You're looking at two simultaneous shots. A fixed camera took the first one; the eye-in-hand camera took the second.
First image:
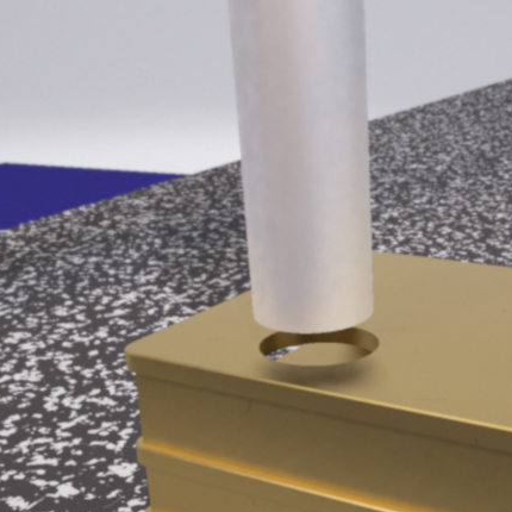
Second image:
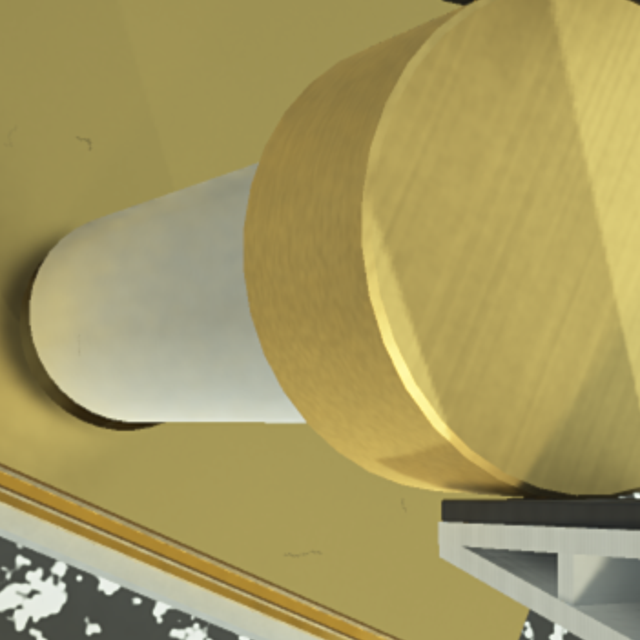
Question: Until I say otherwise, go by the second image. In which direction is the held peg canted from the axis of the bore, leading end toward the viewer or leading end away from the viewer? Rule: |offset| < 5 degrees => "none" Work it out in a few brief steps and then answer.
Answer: If it were straight, the held peg would be seen about 20° from end-on
It's seen about 20° from end-on
Its rear end leans 20 - 20 = 0°
So: none

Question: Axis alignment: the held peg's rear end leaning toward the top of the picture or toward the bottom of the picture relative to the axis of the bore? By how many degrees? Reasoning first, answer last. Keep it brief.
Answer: Leading end at (135, 318)
50 mm back along its center line: (309, 290)
If it were straight, that would be at (310, 271)
The difference has a component of 17.3 px toward the bottom of the picture
At about 10.16 px/mm, that's 17.3 / 10.16 = 1.7 mm
Its rear end leans asin(1.7 / 50) = 2° that way, so its leading end points toward the top of the picture
So: 2 degrees down

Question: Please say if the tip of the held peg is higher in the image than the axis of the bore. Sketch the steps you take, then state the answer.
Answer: Leading end at (135, 318), bore at (123, 329)
Gap along the axis ≈ 7.4 mm
Pushed straight in, it lands at (116, 323)
Its miss has a component of 7.7 px toward the top of the picture
Scale that way ≈ 7.67 px/mm
Offset = 7.7 / 7.67 = 1.0 mm
So: Yes

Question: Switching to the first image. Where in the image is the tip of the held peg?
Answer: (313, 311)

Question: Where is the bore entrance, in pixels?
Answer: (319, 343)

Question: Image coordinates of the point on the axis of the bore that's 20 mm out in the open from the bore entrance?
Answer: (315, 256)

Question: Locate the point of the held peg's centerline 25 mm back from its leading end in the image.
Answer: (307, 199)

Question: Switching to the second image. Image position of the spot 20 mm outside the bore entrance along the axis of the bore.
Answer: (180, 315)

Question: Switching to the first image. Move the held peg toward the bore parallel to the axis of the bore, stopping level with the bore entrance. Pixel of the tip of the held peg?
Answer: (315, 342)

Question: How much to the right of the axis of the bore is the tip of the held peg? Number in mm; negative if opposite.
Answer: -0.9

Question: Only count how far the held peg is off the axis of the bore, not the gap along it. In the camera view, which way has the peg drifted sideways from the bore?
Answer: To the left

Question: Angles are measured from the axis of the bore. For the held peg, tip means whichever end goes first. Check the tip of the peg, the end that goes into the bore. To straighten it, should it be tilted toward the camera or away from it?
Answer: Toward the camera
